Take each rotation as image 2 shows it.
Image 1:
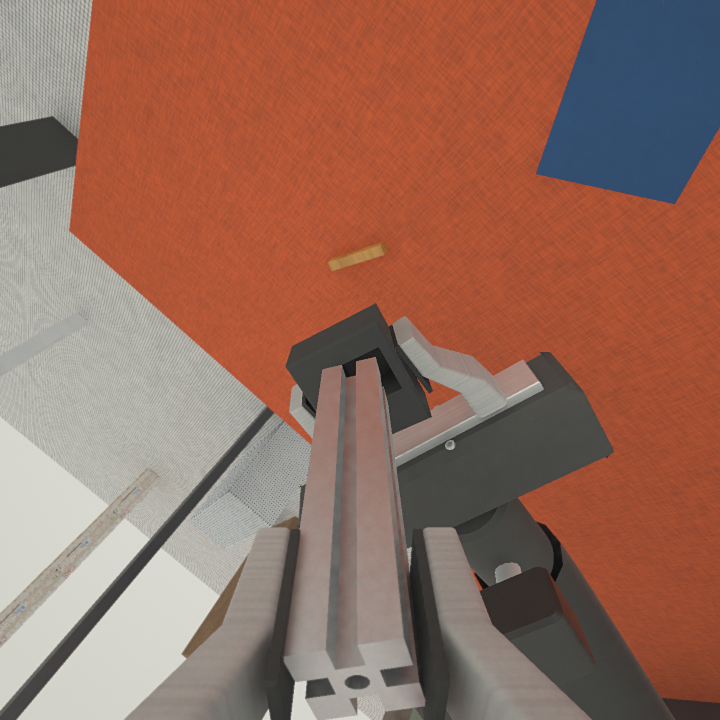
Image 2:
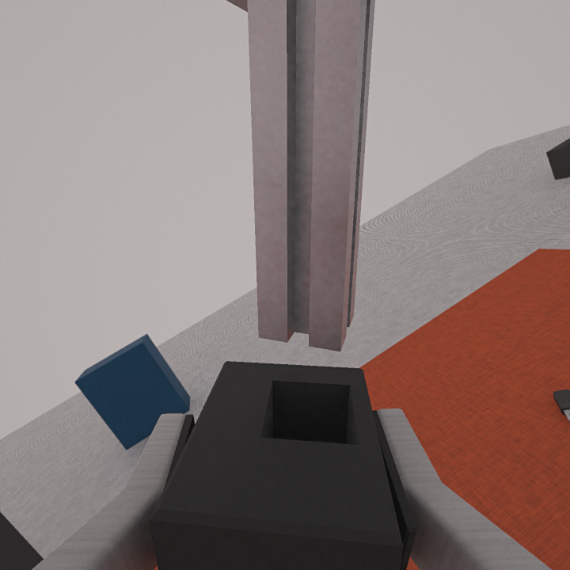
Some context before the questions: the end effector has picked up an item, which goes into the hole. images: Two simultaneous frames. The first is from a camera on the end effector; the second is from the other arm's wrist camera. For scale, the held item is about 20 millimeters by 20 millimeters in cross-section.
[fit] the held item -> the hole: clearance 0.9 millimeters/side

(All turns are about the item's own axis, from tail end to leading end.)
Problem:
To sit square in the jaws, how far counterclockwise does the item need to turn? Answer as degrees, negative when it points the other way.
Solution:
-14.4
